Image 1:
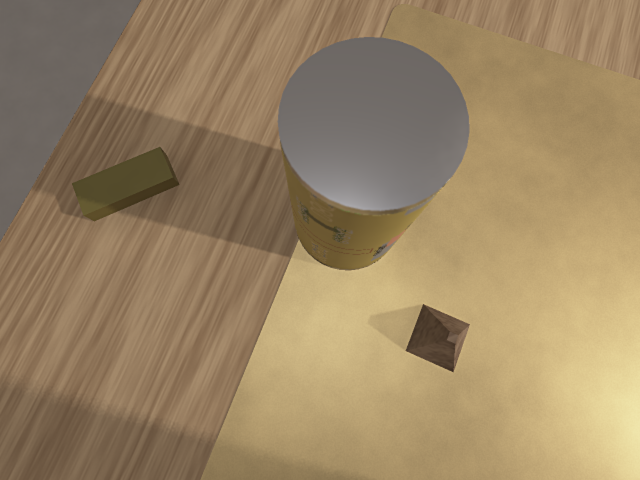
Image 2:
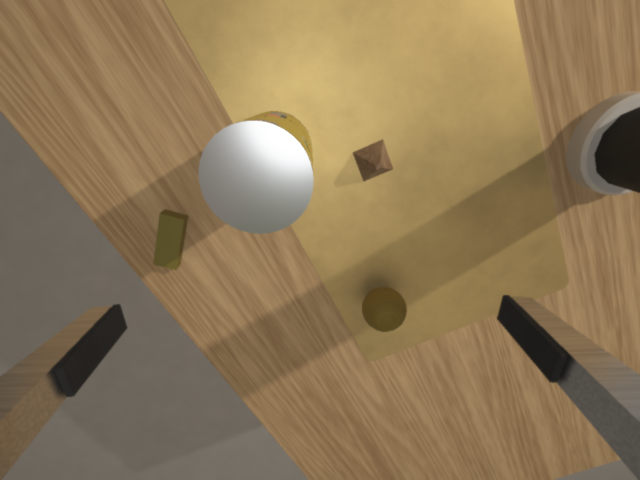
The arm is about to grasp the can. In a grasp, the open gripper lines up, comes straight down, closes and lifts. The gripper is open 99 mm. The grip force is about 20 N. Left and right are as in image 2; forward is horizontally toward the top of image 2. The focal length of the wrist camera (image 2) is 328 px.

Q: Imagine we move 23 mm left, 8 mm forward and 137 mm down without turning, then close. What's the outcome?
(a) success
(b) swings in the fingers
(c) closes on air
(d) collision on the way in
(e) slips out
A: a
